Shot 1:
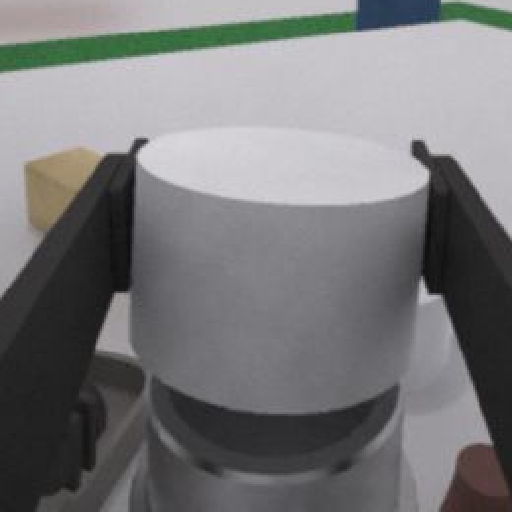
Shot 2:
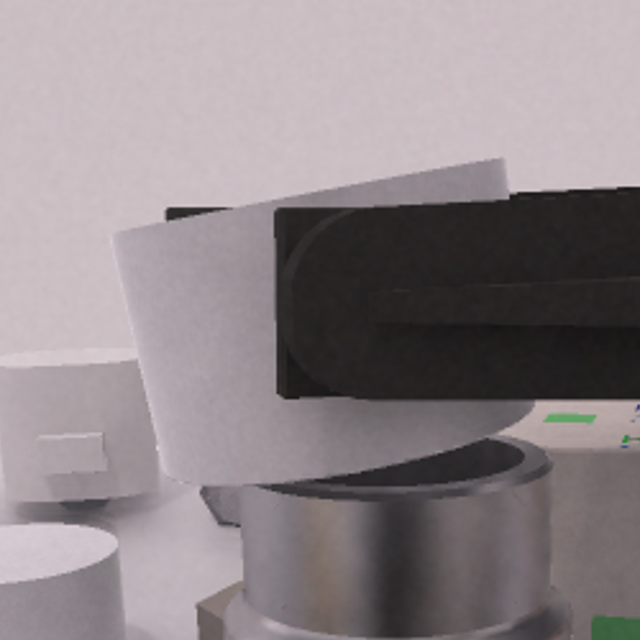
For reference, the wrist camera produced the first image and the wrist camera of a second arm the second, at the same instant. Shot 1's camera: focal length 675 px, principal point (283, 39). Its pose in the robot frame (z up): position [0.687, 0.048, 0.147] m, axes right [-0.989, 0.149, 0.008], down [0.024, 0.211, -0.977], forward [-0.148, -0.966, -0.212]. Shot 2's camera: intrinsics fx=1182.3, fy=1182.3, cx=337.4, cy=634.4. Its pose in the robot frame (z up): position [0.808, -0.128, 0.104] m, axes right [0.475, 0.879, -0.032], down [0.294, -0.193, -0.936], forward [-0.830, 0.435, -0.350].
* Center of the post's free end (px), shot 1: (274, 371)
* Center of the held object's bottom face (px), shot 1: (272, 326)
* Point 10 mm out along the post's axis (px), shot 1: (274, 317)
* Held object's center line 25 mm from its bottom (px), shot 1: (281, 184)
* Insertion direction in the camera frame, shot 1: [-0.01, 0.98, 0.21]
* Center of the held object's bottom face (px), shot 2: (348, 434)
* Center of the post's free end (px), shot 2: (394, 456)
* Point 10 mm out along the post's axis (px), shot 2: (393, 380)
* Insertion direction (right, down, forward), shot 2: [0.03, 0.94, 0.35]
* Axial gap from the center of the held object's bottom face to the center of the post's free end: 0.37 cm
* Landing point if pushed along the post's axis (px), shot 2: (348, 462)
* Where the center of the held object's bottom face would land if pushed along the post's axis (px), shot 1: (272, 344)
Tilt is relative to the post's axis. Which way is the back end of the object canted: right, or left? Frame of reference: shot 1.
It's canted right.
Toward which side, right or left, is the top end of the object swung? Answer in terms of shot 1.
right
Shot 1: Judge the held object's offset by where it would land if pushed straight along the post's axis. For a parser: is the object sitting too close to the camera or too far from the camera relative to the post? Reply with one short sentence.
It is too far from the camera.
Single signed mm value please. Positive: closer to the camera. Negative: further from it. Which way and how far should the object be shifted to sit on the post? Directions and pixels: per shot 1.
6.6
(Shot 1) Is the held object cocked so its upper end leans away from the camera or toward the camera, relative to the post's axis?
Away
